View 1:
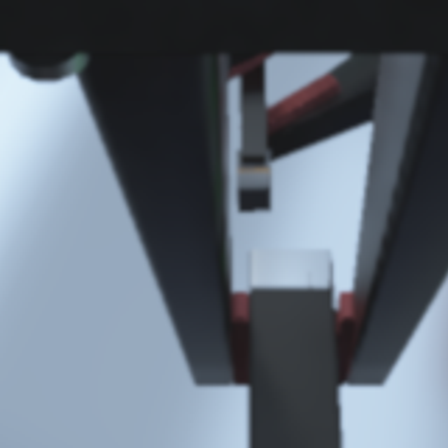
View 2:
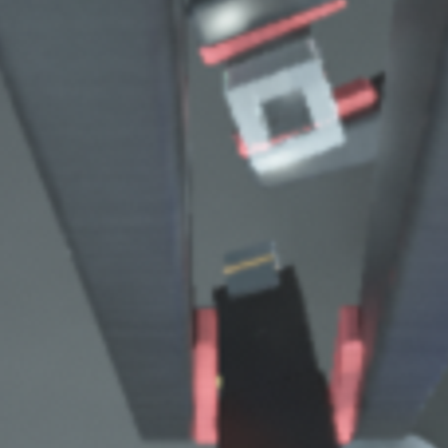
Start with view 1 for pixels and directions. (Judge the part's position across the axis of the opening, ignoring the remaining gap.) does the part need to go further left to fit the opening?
no
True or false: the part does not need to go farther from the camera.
True
